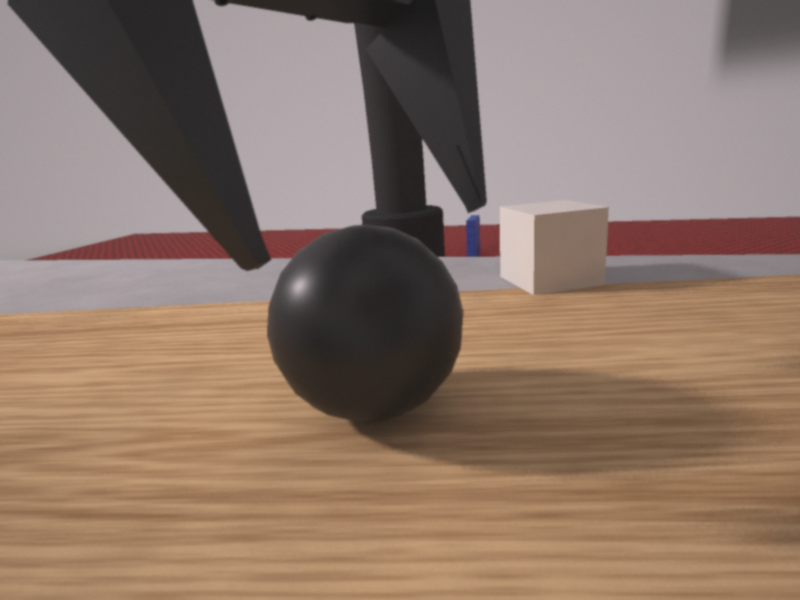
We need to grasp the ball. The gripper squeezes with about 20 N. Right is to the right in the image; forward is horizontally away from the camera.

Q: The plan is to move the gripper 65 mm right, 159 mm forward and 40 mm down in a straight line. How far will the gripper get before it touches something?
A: About 27 mm
